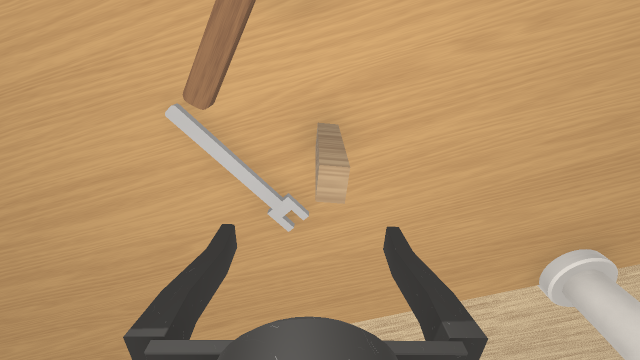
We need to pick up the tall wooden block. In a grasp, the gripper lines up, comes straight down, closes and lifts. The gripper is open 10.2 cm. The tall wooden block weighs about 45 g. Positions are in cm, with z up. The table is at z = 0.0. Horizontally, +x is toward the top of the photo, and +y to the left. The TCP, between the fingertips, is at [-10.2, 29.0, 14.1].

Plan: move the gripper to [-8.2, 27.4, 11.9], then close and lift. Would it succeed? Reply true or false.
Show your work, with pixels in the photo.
Open fingertips: [263, 195] and [404, 197]
Their height above the table: 11.9 cm
Way in: clear.
Between the pads: nothing. They close 0.4 cm short of it.
Answer: false
